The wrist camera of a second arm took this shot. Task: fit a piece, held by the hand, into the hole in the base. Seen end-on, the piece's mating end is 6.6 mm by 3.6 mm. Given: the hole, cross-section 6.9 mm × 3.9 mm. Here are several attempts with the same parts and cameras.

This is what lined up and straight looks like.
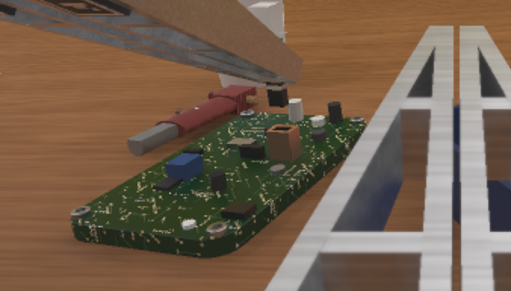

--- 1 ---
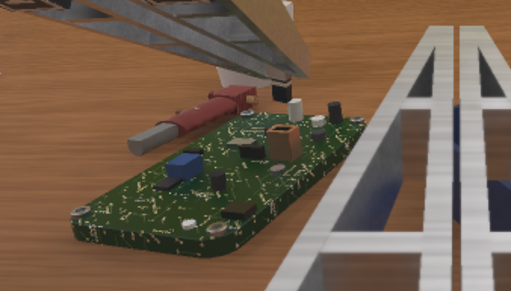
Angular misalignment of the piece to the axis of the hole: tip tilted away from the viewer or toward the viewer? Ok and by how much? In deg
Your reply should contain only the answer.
Away, 9°
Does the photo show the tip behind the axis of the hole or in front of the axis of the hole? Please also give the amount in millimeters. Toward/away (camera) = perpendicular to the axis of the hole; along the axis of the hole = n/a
Behind, 3.1 mm
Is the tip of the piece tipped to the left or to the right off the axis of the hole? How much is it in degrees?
Left, 4°
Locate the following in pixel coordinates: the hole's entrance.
[282, 128]
